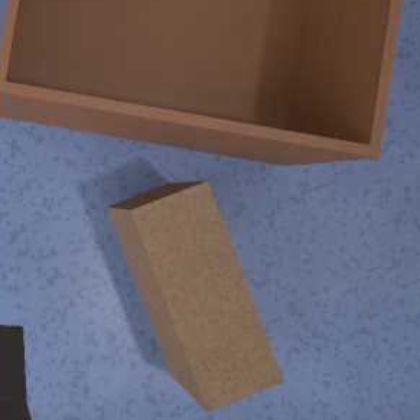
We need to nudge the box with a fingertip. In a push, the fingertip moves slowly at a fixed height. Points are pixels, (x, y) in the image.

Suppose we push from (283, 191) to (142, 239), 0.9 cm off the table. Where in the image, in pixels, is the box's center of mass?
(186, 286)

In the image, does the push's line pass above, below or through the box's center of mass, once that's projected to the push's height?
Above it

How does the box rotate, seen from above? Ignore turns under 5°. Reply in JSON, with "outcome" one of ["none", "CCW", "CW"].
{"outcome": "CCW"}
